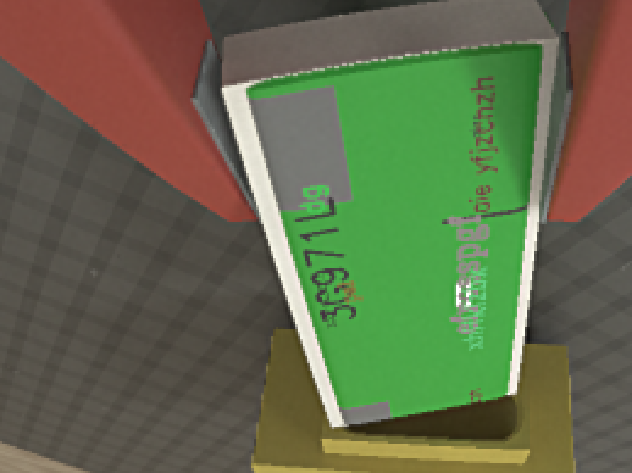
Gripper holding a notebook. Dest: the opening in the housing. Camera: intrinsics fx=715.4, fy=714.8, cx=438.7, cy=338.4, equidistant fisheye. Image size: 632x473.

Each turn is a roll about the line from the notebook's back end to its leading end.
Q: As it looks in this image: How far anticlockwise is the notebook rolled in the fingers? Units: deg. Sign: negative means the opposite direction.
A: 13
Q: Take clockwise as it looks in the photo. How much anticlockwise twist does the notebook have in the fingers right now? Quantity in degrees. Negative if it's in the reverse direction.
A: 13
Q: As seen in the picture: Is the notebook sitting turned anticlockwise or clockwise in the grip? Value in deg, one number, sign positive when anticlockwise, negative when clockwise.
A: 13
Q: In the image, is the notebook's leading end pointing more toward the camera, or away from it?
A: away
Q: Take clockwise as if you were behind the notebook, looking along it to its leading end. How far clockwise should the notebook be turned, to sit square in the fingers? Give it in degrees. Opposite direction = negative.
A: 13
